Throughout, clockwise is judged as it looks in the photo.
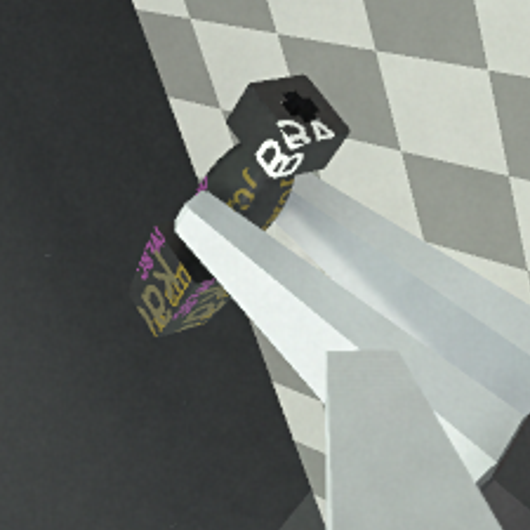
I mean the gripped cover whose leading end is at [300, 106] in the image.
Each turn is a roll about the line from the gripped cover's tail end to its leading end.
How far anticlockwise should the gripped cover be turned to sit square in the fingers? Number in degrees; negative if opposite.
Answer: +20
